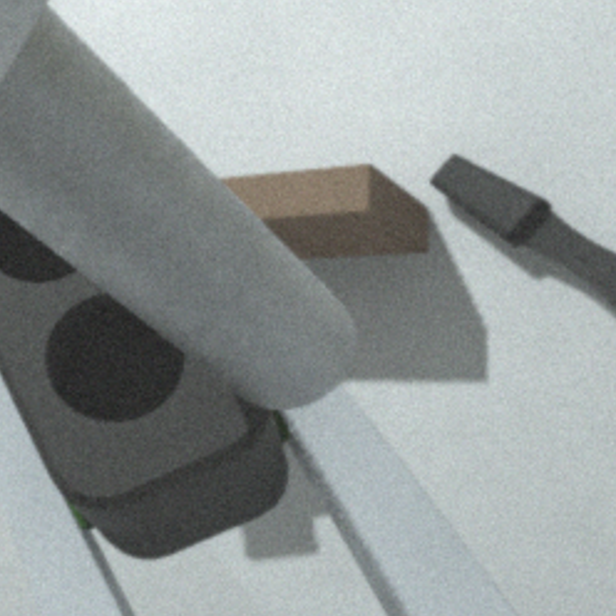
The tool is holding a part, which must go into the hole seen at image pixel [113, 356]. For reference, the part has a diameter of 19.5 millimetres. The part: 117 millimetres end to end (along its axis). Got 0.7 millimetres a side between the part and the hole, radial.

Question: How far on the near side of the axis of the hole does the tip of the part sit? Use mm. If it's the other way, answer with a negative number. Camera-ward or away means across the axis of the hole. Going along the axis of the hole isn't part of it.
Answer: +7.8

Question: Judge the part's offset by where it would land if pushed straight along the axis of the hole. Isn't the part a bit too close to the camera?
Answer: Yes

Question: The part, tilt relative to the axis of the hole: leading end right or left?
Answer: Right

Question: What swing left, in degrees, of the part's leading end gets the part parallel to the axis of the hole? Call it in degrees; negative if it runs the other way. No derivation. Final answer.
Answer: +14

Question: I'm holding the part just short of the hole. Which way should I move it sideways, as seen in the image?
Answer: Left.

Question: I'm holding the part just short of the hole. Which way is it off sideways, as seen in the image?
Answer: Right.

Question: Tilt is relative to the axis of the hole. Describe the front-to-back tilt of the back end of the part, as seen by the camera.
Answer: Leaning away from the camera

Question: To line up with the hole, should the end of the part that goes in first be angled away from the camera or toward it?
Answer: away

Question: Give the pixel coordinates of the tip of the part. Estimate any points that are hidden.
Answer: (284, 345)

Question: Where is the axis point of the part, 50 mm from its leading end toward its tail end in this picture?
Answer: (131, 208)

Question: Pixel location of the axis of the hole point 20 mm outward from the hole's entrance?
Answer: (89, 315)

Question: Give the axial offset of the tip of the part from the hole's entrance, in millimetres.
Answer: 3.0 mm

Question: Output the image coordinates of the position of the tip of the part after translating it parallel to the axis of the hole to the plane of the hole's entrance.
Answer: (286, 351)

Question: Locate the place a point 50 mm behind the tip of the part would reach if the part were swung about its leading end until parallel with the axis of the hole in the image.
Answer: (256, 217)

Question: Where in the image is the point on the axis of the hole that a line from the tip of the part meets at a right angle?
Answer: (110, 350)
